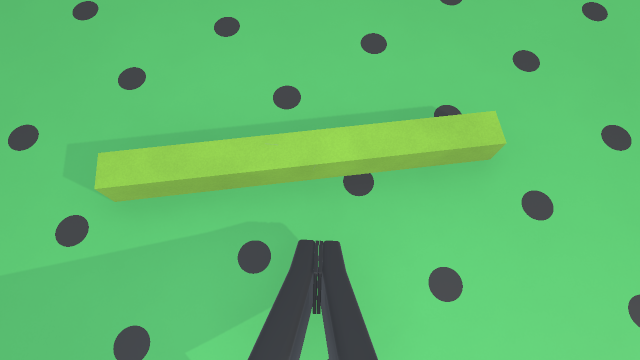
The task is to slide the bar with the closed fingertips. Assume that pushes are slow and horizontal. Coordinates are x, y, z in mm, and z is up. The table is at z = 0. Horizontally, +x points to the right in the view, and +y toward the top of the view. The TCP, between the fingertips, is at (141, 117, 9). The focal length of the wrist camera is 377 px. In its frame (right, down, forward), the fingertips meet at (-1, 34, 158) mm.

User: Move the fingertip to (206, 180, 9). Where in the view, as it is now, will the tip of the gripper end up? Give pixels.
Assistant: (453, 128)

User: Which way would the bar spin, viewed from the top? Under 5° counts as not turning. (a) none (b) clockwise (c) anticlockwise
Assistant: c
